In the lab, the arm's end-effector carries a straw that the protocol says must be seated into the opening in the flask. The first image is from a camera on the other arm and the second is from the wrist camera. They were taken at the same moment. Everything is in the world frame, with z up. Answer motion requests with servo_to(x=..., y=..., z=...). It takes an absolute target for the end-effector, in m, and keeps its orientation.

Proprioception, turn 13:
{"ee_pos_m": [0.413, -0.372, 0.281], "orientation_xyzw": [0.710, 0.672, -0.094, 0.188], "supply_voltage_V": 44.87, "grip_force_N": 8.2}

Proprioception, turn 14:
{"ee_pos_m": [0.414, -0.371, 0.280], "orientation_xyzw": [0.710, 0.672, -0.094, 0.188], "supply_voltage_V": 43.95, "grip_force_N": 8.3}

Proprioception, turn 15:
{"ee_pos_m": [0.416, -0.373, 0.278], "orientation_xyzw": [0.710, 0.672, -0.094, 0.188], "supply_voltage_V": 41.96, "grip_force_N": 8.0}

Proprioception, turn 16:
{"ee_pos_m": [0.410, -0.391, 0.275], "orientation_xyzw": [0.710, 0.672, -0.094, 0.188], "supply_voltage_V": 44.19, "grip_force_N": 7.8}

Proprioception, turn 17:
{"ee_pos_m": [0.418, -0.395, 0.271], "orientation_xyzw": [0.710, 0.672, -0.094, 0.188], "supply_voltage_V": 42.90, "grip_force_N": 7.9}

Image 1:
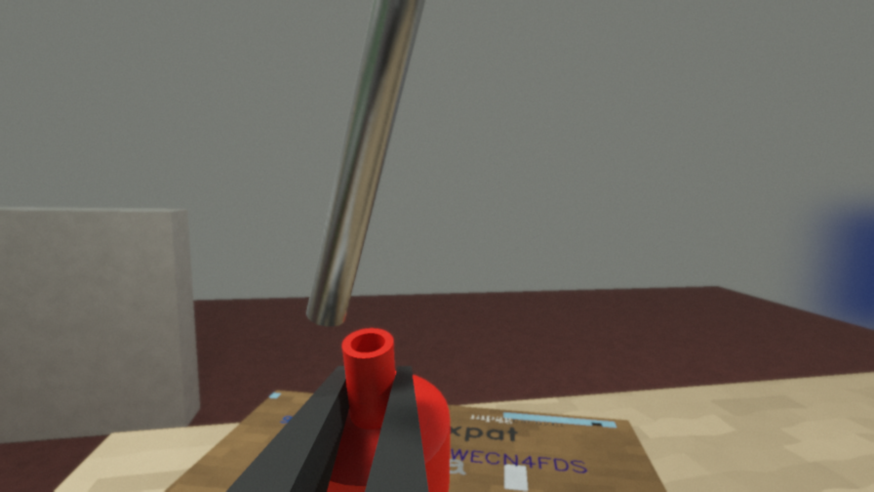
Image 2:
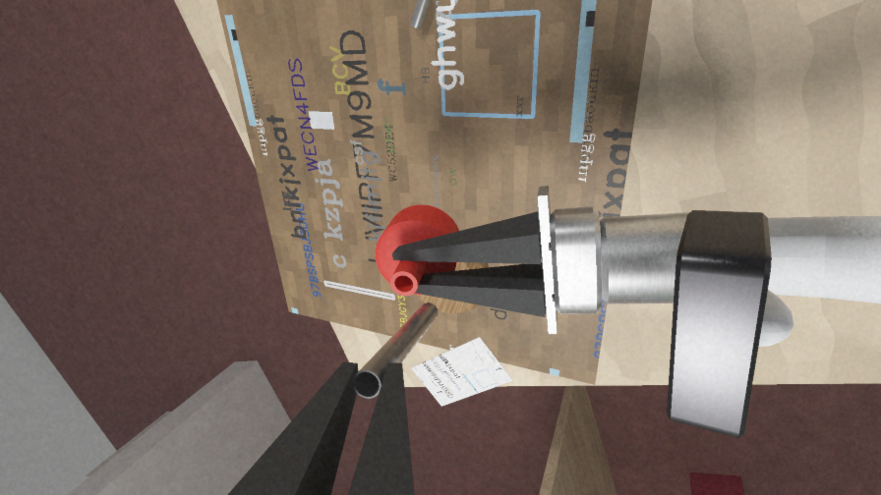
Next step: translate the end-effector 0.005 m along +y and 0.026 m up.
servo_to(x=0.418, y=-0.390, z=0.297)
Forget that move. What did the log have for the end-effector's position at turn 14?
[0.414, -0.371, 0.280]
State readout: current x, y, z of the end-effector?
[0.418, -0.395, 0.271]
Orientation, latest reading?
[0.710, 0.672, -0.094, 0.188]
